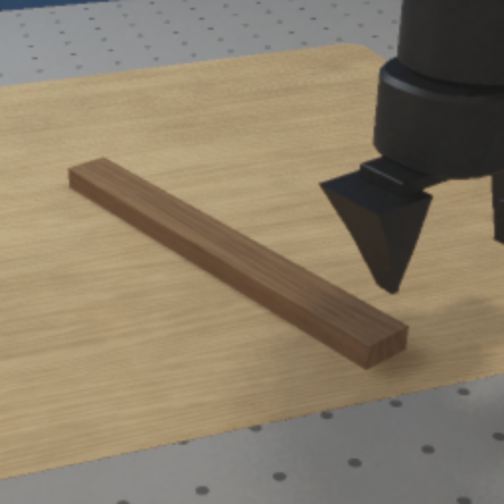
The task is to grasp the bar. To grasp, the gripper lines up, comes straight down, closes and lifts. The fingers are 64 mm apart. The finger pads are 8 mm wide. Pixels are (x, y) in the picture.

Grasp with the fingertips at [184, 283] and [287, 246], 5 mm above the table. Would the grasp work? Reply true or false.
true
